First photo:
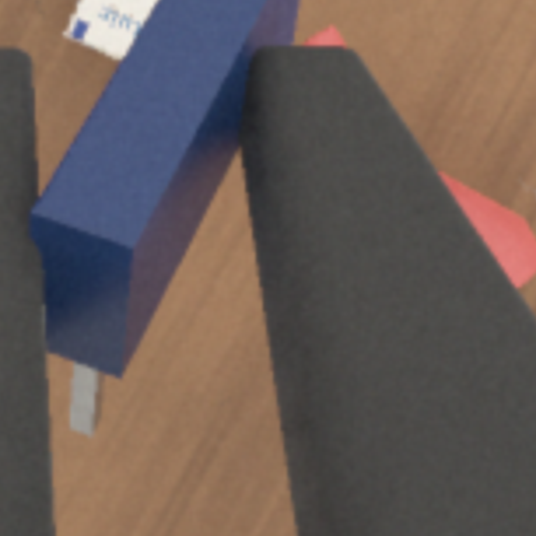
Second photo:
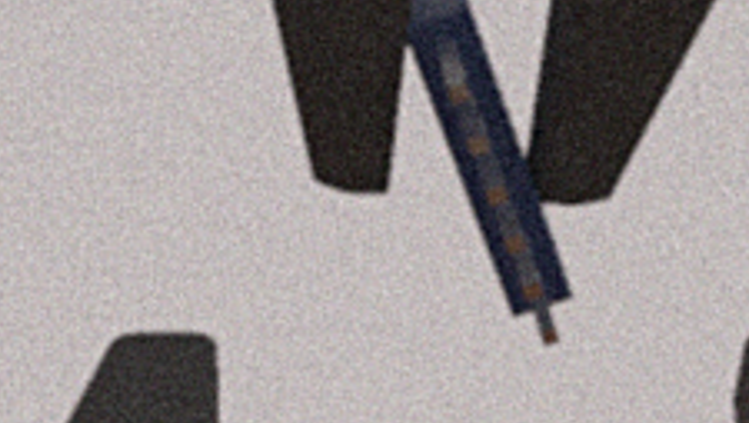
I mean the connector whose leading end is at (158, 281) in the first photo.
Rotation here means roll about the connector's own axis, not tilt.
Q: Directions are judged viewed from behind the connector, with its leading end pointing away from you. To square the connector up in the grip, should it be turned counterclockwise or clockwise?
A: counterclockwise
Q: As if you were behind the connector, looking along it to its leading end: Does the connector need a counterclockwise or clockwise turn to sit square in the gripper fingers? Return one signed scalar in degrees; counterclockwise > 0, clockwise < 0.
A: 26
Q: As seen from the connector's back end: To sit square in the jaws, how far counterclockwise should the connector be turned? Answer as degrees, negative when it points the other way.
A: 26
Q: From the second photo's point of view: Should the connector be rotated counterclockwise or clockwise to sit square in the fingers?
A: clockwise
